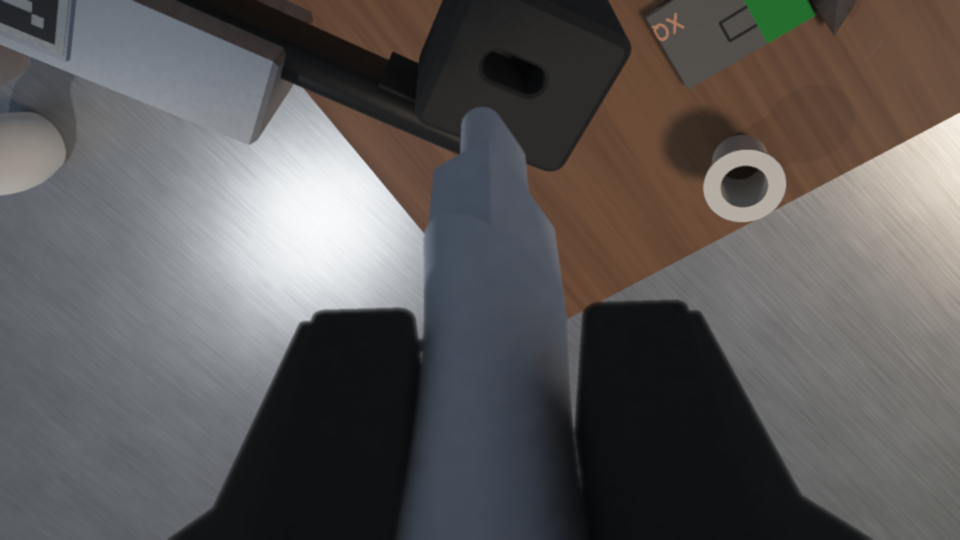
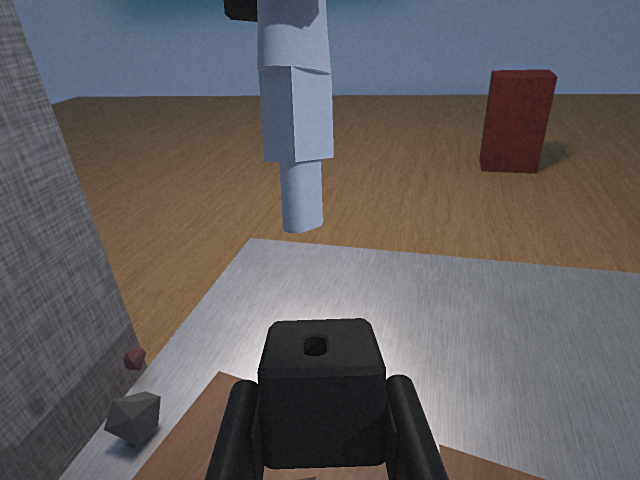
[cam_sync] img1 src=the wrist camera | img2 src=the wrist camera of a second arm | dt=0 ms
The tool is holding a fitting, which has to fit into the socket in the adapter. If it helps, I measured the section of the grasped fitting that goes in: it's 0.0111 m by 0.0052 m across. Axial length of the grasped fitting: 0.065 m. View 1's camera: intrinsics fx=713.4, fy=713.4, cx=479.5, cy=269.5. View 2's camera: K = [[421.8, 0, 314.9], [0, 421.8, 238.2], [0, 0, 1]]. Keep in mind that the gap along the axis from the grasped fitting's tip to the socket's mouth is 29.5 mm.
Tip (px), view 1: (494, 140)
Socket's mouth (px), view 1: (514, 74)
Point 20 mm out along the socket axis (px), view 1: (523, 131)
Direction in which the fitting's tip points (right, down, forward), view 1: [0.00, -0.62, 0.79]
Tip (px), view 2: (303, 227)
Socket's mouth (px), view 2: (315, 344)
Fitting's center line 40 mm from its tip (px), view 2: (294, 22)
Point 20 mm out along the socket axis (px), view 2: (312, 263)
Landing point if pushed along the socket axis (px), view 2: (308, 356)
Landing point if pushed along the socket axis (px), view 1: (485, 52)
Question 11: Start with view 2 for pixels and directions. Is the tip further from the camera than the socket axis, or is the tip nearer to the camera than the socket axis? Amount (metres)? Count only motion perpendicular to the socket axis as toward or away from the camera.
Nearer, 0.0060 m
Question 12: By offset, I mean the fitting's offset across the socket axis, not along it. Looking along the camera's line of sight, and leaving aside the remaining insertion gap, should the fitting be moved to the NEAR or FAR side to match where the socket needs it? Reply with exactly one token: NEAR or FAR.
FAR
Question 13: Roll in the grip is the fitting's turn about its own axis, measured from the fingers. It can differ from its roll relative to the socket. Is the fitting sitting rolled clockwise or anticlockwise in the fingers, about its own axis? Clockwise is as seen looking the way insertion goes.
Anticlockwise
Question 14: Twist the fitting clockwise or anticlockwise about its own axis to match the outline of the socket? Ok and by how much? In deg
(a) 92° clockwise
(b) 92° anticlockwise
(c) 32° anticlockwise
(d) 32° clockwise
c
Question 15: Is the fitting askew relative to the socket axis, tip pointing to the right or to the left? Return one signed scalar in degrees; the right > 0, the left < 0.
0
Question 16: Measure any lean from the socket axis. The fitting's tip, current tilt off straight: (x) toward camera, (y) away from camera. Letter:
y
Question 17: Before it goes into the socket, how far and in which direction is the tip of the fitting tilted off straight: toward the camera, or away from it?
2° away from the camera
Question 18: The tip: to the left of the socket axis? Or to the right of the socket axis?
Left
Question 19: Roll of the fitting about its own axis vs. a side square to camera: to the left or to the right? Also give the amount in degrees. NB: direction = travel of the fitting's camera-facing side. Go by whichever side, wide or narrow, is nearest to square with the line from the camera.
Left, 34°
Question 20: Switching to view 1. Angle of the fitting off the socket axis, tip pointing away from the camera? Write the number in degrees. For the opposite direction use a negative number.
1
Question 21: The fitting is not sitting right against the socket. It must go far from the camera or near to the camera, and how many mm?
Far from the camera, by 4.5 mm.
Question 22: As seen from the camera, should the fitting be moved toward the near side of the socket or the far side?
far
